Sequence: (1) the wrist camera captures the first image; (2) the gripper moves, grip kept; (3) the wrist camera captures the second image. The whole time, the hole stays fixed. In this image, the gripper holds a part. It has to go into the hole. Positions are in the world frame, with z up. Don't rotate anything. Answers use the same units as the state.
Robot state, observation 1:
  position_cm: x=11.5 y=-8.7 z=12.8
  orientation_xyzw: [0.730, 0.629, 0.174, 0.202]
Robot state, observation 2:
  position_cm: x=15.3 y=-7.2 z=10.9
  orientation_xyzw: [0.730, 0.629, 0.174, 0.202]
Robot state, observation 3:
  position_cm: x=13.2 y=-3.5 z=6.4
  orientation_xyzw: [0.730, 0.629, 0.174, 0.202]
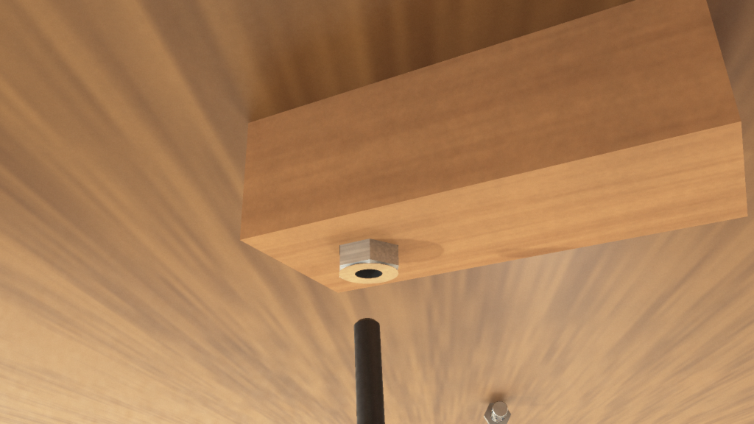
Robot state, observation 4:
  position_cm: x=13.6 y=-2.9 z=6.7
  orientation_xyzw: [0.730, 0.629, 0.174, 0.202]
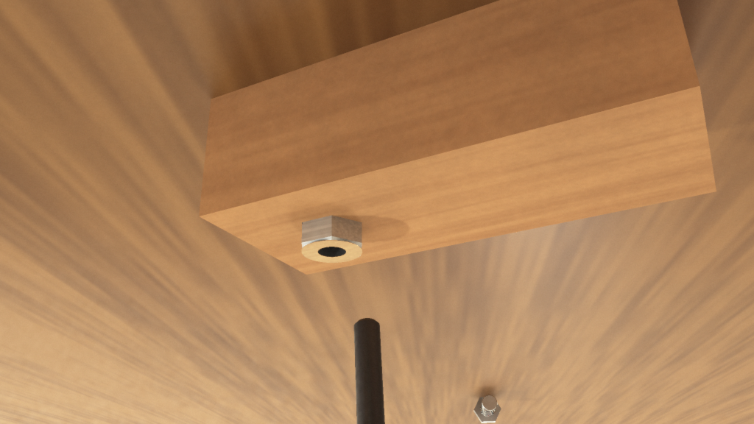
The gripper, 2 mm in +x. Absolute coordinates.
x=13.8 y=-2.9 z=6.7
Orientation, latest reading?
[0.730, 0.629, 0.174, 0.202]
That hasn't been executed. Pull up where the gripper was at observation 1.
x=11.5 y=-8.7 z=12.8
